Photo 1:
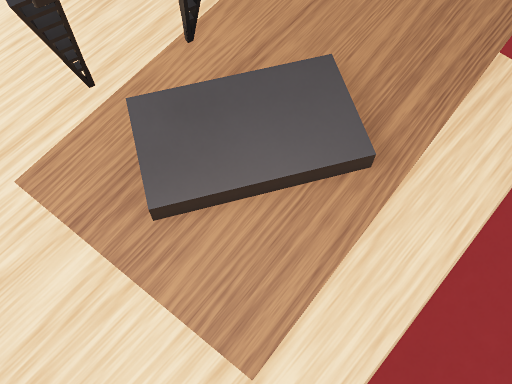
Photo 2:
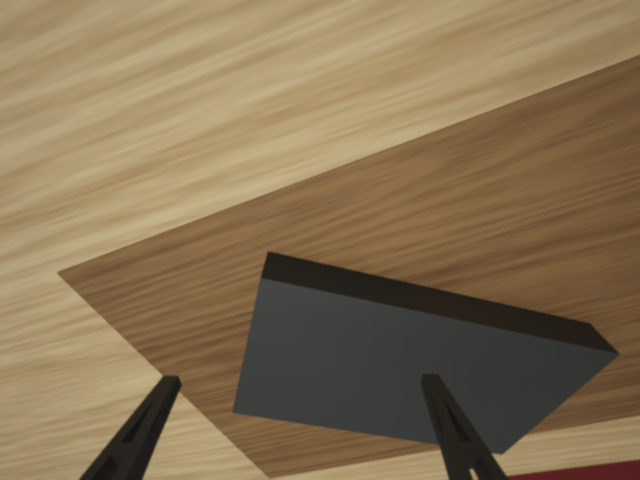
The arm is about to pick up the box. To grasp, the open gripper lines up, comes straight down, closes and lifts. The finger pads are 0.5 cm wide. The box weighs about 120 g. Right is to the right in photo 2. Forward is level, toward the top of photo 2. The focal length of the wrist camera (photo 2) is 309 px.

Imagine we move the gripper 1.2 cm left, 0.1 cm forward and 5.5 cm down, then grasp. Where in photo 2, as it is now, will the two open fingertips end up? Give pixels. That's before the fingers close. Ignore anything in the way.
(199, 278) and (366, 276)

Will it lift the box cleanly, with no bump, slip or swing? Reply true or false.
false
